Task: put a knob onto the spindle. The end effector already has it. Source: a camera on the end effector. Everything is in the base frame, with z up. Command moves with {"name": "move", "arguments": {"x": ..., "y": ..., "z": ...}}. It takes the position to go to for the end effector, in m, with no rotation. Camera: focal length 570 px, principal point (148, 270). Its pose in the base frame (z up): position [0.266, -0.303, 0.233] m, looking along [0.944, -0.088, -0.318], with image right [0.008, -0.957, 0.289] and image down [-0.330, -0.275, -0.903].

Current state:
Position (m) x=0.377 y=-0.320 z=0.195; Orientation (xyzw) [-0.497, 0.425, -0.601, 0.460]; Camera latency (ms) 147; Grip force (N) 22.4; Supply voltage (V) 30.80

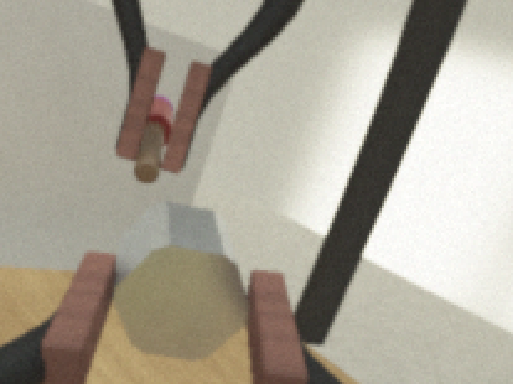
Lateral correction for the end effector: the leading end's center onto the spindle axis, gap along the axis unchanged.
{"name": "move", "arguments": {"x": 0.377, "y": -0.310, "z": 0.194}}

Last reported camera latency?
147 ms

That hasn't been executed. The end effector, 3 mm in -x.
{"name": "move", "arguments": {"x": 0.374, "y": -0.320, "z": 0.195}}
